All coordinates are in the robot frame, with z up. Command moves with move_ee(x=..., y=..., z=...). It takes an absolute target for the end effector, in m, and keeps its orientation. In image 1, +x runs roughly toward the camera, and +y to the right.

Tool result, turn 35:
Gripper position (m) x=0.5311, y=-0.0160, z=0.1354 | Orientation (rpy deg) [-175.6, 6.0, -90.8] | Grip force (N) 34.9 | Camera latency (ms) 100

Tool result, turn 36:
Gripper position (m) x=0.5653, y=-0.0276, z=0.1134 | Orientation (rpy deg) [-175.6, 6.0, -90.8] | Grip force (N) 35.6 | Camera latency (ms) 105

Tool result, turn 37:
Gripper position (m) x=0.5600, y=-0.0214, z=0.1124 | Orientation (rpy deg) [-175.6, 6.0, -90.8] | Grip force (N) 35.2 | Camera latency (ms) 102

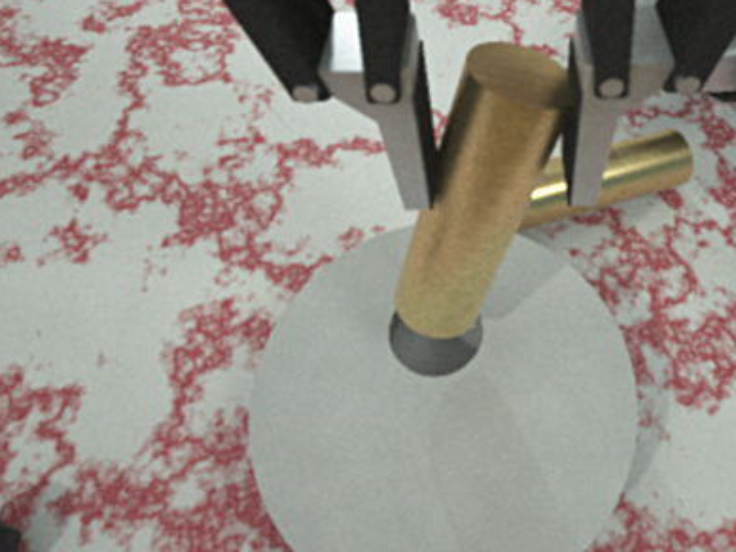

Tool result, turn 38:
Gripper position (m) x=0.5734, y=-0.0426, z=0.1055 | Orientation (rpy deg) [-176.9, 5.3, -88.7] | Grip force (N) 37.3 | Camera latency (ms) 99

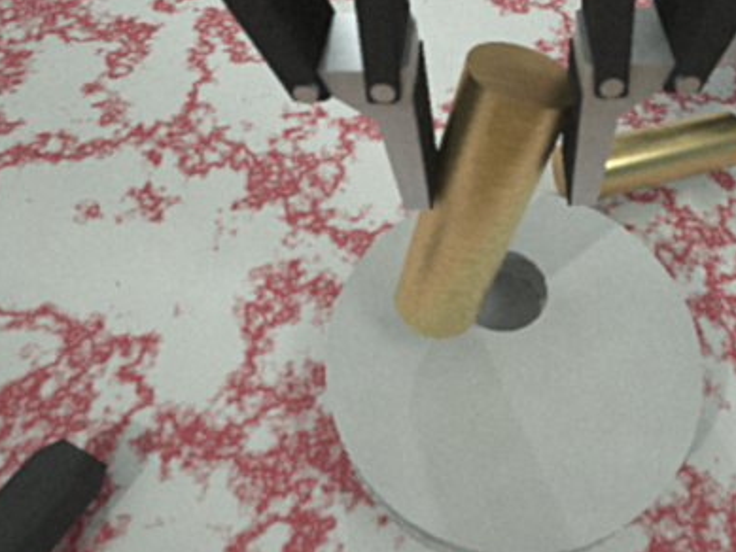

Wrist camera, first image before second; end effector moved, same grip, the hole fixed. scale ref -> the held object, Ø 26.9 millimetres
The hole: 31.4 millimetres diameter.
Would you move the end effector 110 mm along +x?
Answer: move_ee(x=0.6834, y=-0.0426, z=0.1055)

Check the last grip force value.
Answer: 37.3 N

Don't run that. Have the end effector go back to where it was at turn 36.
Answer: move_ee(x=0.5653, y=-0.0276, z=0.1134)
